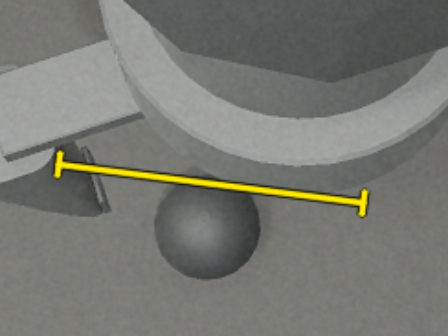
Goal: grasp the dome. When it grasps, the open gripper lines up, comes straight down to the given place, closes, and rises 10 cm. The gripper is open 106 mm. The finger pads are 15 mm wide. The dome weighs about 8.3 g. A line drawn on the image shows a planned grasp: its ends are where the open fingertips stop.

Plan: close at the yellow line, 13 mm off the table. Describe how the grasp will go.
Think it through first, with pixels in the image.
Open fingertips: (58, 164) and (363, 203)
Way in: clear.
The fingers overlap it by 5 mm from their tips.
They meet a corner or a slope.
That's too steep for friction to hold.
Answer: It slips out of the fingers as they lift.
